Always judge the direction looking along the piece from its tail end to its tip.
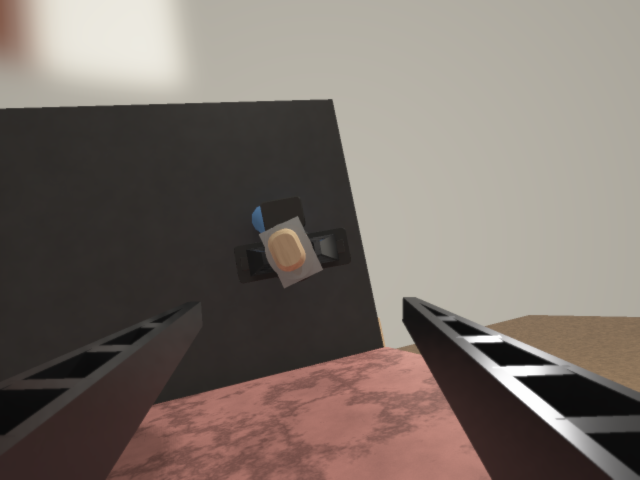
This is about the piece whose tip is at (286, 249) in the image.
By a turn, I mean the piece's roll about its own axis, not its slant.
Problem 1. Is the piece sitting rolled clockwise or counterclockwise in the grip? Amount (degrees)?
15° clockwise
